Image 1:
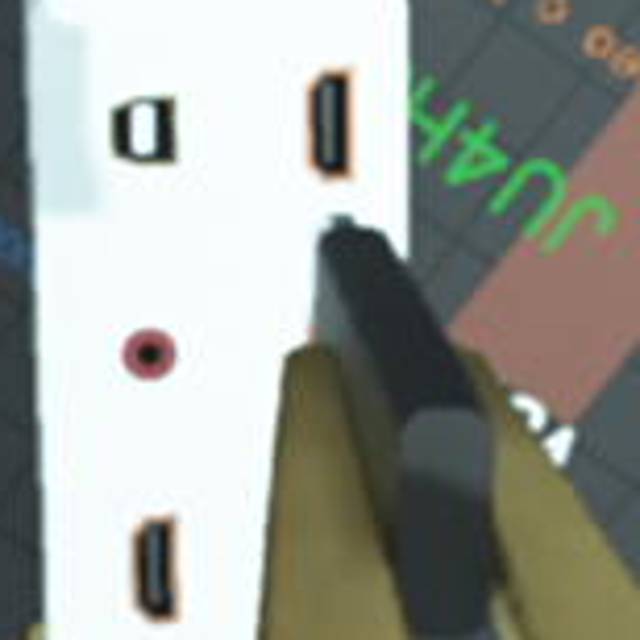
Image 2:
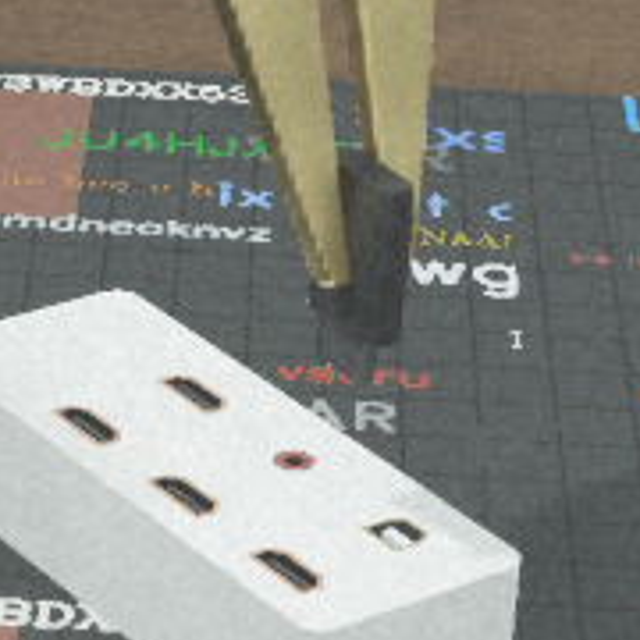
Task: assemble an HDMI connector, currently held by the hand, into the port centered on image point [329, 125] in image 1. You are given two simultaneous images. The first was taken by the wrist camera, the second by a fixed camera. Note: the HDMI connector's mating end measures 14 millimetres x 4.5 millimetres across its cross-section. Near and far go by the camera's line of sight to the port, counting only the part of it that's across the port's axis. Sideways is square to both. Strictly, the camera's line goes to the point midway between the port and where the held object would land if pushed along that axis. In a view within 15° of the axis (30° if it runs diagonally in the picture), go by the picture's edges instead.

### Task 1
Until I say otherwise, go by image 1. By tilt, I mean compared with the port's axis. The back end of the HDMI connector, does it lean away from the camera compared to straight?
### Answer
No

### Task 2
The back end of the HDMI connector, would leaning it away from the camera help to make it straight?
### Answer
Yes

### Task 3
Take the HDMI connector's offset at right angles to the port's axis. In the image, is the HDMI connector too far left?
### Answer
Yes

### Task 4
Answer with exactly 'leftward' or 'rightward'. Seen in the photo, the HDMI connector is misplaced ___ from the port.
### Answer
leftward
